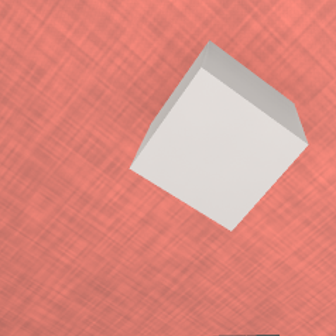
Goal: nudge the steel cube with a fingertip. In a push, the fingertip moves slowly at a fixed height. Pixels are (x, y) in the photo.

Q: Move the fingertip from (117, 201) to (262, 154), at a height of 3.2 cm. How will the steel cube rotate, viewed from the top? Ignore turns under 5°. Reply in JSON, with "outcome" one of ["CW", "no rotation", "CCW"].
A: {"outcome": "CCW"}
